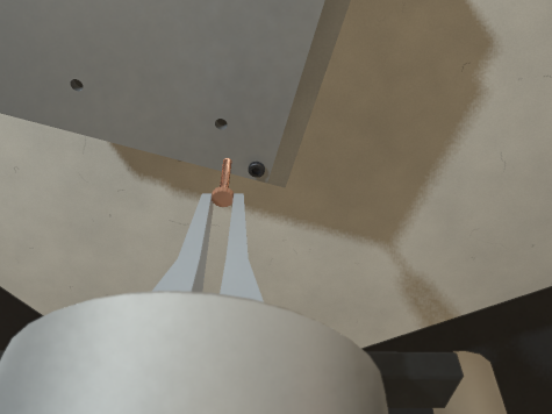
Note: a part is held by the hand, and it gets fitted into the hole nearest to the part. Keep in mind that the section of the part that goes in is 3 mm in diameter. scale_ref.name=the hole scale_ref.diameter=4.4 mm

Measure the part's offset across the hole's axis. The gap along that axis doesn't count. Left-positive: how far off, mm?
-6 mm
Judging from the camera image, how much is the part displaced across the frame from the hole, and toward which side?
6 mm toward the right
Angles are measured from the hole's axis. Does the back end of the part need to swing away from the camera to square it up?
No
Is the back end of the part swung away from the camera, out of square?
Yes
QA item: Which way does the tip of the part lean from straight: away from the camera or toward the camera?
The tip leans 4° toward the camera.
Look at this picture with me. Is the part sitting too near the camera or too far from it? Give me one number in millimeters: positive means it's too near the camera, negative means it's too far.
-7 mm
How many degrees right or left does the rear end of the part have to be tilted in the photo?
6° left.
